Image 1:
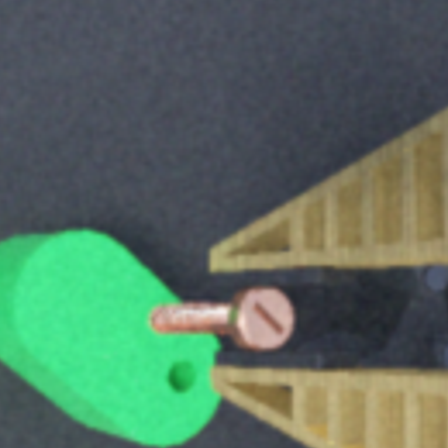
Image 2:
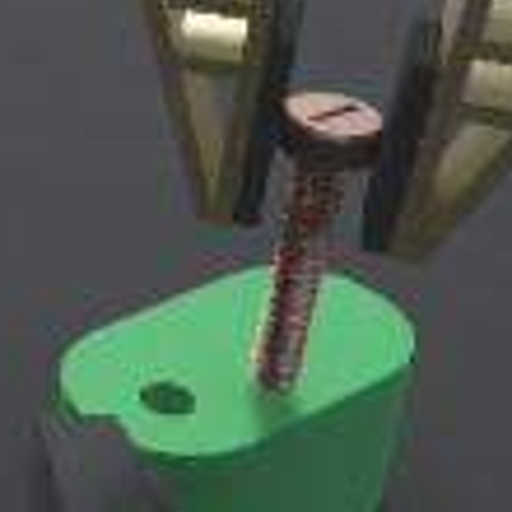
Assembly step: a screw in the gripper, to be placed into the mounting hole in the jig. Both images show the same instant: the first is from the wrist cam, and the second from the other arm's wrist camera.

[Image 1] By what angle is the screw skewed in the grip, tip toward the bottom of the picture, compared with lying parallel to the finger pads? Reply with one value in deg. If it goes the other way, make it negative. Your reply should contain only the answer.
0.0
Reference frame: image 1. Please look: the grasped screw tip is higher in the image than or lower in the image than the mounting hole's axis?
higher
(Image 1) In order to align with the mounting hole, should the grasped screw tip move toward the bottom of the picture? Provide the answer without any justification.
yes
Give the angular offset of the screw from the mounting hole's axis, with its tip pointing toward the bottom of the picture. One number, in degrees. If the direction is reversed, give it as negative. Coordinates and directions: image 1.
2.8
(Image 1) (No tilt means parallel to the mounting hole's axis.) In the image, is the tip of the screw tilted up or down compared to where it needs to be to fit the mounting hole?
down
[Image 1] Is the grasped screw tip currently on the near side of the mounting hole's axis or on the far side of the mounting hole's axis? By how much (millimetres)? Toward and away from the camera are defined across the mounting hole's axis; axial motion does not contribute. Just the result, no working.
6.5 mm to the near side
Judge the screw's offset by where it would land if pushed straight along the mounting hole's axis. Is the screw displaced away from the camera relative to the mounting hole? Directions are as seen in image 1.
No
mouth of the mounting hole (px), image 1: (182, 376)
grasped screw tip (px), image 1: (161, 319)
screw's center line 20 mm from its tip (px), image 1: (226, 318)
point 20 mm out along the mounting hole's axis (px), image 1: (247, 388)
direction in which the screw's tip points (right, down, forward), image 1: [-0.60, 0.05, 0.80]
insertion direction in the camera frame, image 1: [-0.60, 0.00, 0.80]
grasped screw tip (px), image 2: (272, 378)
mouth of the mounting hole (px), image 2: (168, 399)
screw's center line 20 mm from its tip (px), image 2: (310, 214)
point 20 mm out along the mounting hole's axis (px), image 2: (188, 233)
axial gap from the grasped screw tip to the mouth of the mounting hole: 1.4 mm
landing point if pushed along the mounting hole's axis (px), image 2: (271, 389)
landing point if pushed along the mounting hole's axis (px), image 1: (157, 319)
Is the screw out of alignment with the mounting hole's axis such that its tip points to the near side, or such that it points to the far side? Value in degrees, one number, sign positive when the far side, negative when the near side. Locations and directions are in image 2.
0.2
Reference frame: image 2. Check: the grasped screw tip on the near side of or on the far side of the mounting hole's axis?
far side
